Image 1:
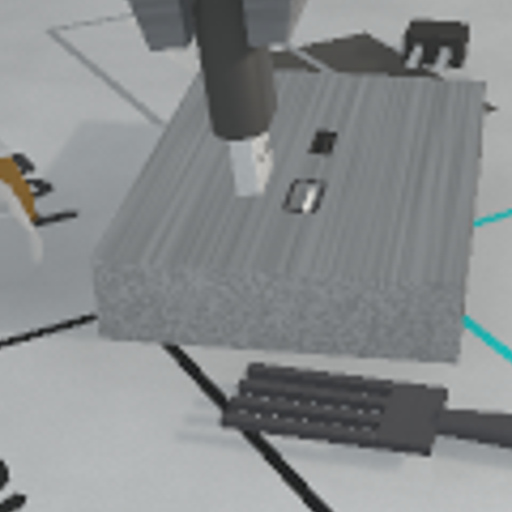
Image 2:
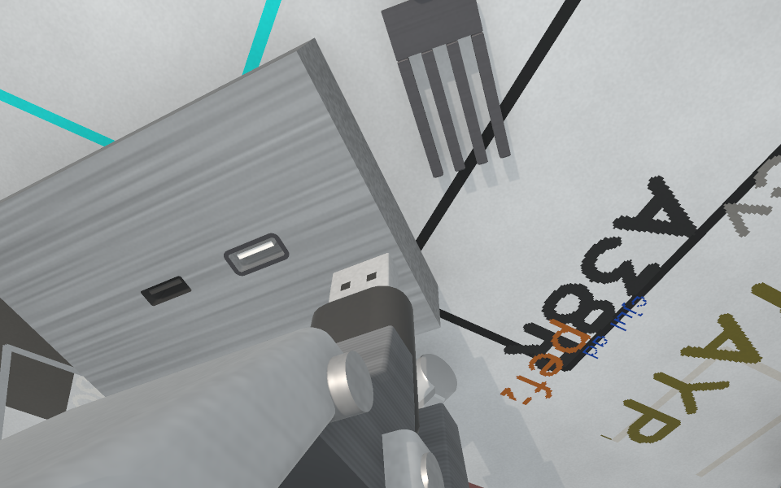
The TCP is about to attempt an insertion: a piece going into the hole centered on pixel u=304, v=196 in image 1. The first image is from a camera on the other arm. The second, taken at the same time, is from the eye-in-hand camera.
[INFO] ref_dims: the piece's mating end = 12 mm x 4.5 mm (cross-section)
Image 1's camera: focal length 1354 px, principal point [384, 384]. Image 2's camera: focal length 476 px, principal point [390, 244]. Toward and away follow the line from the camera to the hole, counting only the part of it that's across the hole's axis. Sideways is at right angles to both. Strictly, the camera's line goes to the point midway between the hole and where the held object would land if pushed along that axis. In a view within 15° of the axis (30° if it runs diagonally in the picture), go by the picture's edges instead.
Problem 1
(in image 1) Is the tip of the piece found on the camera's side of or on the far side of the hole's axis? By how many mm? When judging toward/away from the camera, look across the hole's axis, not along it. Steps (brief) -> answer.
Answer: Image 1: leading end at [255, 181], hole at [304, 196]
Image 2: leading end at [365, 270], hole at [256, 255]
Let g be the gap along the axis, d the offset away from image 1's camera, and s the offset to the right in image 1
s ≈ -9.6 mm
In image 1 it looks 2.8 mm out along the axis: 0.89 g + 0.45 d + 0.01 s = 2.8
In image 2 it looks -6.7 mm out along the axis: 0.59 g + 0.74 d - 0.32 s = -6.7
Solving: g = 16.6 mm, d = -26.5 mm
=> camera's side, 26.5 mm
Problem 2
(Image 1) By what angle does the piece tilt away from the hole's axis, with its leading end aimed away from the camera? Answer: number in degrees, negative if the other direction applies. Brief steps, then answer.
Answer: If it were straight, the piece would be seen about 64° from end-on
It's seen about 65° from end-on
Its back end leans 65 - 64 = 1° away from the camera, so its leading end points towards the camera
=> -1
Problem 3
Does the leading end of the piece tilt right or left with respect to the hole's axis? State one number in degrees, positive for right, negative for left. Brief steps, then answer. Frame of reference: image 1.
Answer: Leading end at [255, 181]
30 mm back along its center line: [230, 23]
If it were straight, that would be at [247, 23]
The difference has a component of 17.1 px left
At about 5.84 px/mm, that's 17.1 / 5.84 = 2.9 mm
Its back end leans asin(2.9 / 30) = 6° that way, so its leading end points right
=> 6
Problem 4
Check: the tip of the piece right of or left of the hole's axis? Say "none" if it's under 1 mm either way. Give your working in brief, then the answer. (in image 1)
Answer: Leading end at [255, 181], hole at [304, 196]
Gap along the axis ≈ 16.5 mm
Pushed straight in, it lands at [258, 260]
Its miss has a component of 48.2 px left
Scale that way ≈ 5.02 px/mm
Offset = 48.2 / 5.02 = 9.6 mm
=> left
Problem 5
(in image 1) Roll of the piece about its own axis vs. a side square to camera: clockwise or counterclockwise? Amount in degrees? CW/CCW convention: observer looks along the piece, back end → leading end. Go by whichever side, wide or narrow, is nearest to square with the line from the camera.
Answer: Can't tell exactly from this view: probably between 33 deg clockwise and 2 deg clockwise. A closer look or another angle would help.
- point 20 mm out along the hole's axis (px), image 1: [302, 105]
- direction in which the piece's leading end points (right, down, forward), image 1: [0.09, 0.82, 0.56]
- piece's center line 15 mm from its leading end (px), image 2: [361, 326]
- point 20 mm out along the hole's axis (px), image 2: [226, 308]
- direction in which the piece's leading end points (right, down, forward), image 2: [0.00, -0.58, 0.81]
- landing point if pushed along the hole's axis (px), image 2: [372, 229]
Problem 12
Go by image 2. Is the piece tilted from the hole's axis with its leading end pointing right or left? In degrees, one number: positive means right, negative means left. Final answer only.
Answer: -4
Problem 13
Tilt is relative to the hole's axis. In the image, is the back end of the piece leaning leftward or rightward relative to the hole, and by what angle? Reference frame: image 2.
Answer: Rightward, 4°
